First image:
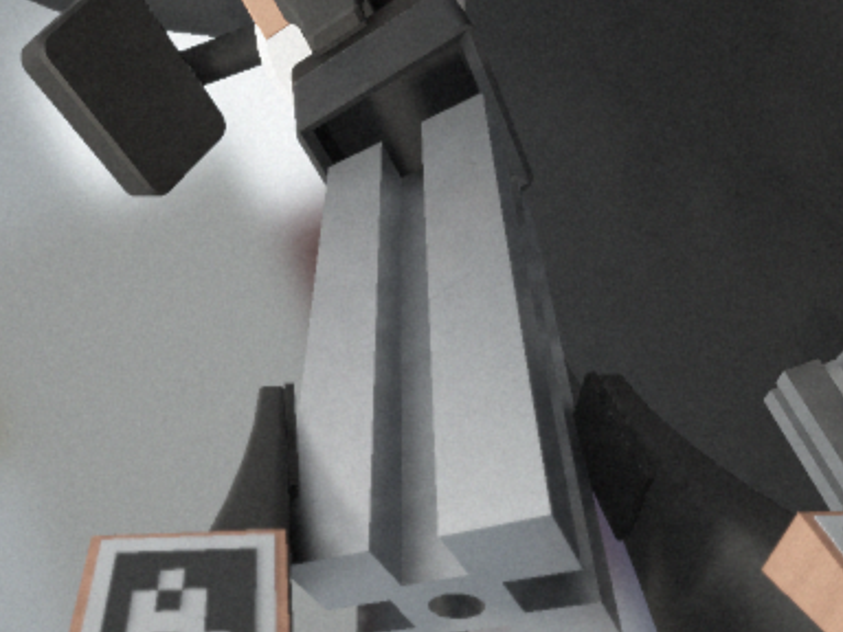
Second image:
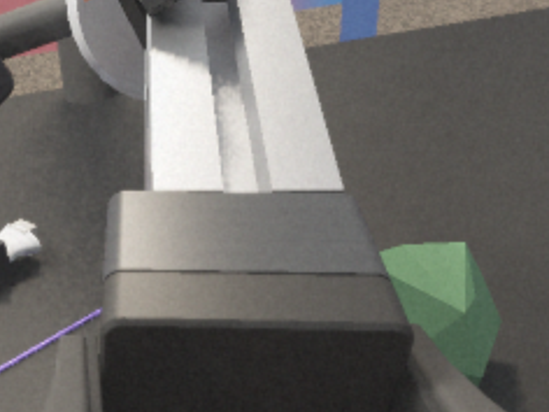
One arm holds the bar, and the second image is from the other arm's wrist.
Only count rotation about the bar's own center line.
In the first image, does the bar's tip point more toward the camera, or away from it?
Away

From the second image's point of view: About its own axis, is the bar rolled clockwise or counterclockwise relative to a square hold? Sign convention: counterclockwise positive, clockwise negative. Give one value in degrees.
-30.0
